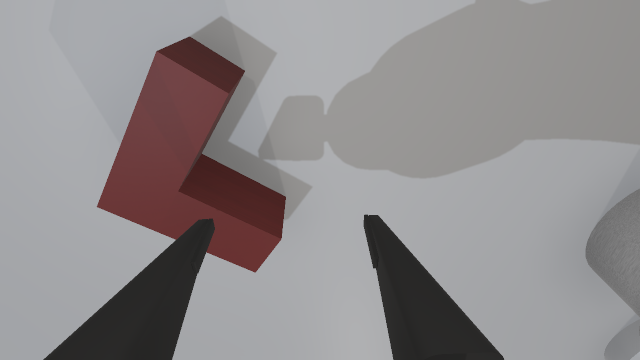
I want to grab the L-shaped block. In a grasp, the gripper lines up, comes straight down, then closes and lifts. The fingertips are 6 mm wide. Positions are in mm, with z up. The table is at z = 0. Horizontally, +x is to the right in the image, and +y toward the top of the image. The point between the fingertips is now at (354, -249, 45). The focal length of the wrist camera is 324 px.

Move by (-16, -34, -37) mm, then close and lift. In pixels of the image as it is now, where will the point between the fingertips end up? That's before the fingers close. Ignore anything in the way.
(267, 228)

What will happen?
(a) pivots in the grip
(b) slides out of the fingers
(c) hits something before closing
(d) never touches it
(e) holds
b
